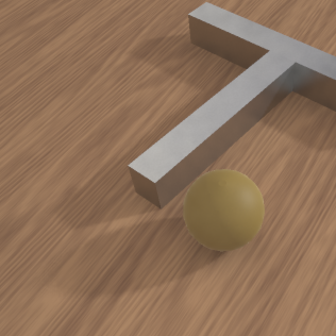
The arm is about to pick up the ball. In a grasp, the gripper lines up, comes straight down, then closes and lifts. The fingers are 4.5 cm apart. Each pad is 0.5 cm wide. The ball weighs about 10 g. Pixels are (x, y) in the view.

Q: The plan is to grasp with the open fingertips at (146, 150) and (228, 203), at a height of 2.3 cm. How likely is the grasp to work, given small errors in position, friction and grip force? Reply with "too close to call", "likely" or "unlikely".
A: unlikely
